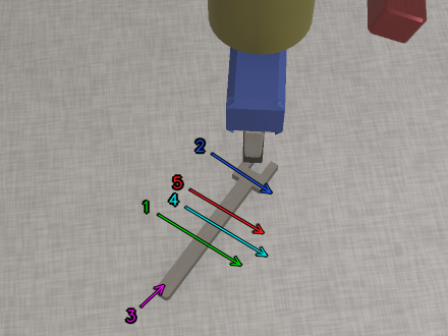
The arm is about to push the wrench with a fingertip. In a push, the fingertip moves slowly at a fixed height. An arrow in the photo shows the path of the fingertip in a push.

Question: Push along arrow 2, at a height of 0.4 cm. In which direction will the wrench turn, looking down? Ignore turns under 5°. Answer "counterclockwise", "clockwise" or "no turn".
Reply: clockwise
